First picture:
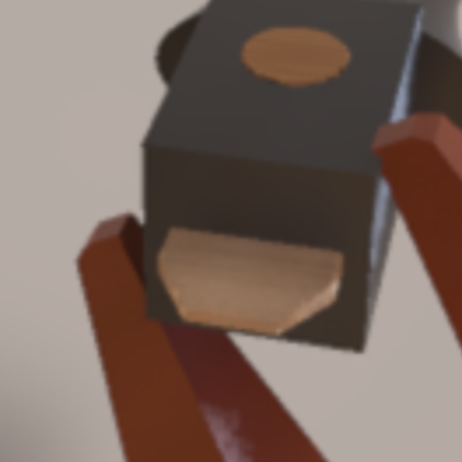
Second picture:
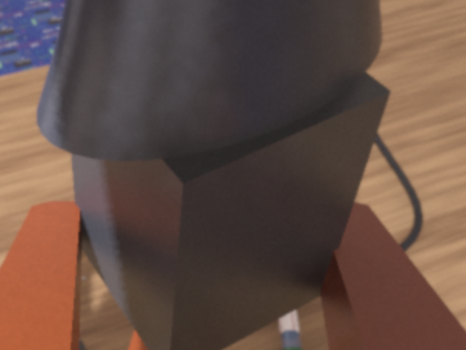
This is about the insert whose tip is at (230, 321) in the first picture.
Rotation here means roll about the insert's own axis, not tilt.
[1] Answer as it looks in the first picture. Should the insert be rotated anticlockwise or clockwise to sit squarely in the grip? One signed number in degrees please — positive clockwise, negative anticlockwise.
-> -30
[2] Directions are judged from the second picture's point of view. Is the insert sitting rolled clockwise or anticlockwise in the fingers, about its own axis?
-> anticlockwise
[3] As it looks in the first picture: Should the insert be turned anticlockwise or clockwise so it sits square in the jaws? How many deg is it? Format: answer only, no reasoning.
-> anticlockwise, 30°
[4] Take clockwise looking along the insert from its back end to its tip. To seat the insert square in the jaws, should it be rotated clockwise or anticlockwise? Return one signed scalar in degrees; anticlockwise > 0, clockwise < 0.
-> -30
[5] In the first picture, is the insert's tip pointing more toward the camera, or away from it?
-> toward
